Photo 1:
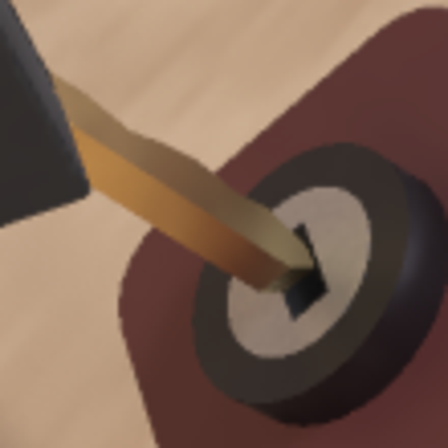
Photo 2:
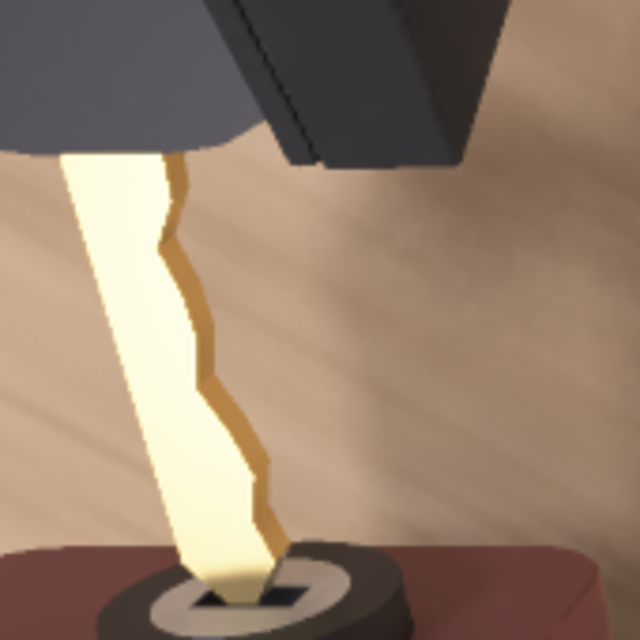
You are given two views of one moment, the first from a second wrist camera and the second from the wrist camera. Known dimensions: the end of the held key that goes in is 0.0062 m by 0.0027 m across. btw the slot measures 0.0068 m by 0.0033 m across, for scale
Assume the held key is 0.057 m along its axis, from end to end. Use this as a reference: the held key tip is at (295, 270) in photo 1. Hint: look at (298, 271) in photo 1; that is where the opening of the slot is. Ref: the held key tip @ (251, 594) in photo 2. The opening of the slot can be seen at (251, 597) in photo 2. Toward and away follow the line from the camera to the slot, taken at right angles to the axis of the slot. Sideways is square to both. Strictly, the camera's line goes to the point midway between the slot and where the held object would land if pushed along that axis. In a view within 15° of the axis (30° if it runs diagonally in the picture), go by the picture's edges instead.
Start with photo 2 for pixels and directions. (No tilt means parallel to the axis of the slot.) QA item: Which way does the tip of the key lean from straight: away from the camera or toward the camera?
The tip leans 3° away from the camera.
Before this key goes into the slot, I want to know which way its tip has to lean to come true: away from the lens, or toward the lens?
Toward the lens
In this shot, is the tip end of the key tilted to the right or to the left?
It's tilted to the right.
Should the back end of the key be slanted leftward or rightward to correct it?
It should be slanted rightward.
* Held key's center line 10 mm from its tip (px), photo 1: (181, 195)
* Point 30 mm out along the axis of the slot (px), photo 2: (136, 144)
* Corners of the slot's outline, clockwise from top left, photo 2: (188, 608), (212, 586), (313, 586), (291, 608)
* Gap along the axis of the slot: 0 mm
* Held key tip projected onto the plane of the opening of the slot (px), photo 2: (251, 597)
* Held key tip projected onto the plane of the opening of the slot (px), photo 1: (298, 271)
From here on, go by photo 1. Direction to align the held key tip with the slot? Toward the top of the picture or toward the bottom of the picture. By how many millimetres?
0 mm
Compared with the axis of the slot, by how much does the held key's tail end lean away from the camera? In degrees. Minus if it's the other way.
-1
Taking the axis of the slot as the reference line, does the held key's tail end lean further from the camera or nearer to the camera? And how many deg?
1 deg nearer
